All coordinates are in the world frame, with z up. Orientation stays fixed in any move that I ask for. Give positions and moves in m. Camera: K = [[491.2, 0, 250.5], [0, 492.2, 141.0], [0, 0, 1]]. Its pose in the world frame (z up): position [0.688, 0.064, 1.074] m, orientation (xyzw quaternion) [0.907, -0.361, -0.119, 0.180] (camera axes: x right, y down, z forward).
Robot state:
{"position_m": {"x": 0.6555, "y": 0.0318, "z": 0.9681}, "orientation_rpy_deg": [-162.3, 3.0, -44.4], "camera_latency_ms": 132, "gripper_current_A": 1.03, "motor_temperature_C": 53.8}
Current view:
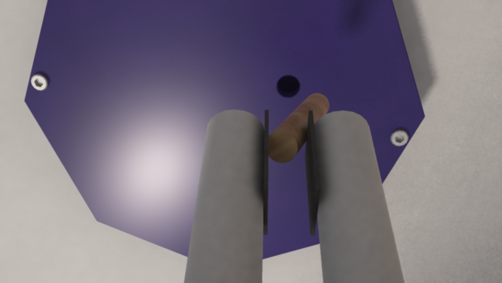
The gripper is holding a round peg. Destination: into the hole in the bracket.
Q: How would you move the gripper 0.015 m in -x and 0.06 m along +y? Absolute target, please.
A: {"x": 0.6405, "y": 0.0918, "z": 0.9681}
